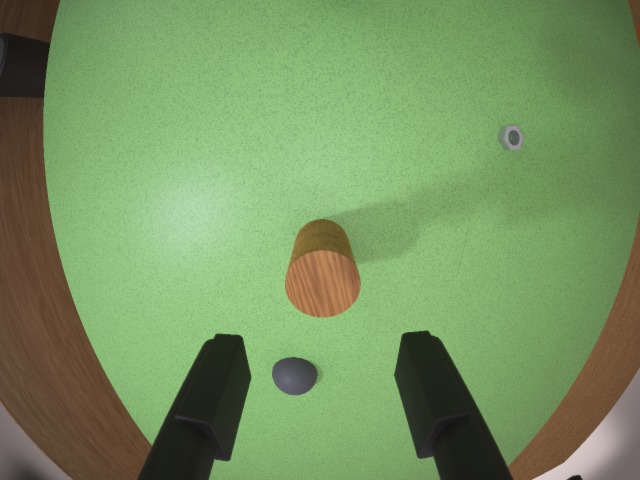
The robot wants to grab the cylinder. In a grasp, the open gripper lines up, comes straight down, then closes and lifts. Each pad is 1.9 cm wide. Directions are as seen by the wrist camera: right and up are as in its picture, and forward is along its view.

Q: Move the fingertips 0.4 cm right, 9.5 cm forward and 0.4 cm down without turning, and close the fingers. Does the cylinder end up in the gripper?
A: No.

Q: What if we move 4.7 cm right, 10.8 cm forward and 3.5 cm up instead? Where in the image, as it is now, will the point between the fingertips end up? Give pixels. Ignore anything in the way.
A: (386, 248)

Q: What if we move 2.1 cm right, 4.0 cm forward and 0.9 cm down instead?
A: (363, 341)
